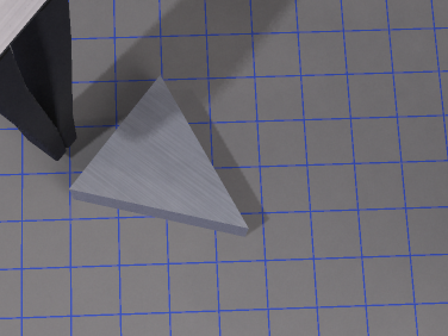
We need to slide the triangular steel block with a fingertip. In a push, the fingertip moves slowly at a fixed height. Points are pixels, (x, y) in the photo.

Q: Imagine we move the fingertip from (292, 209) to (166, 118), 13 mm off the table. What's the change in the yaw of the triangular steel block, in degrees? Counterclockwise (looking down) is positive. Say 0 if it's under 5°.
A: 15
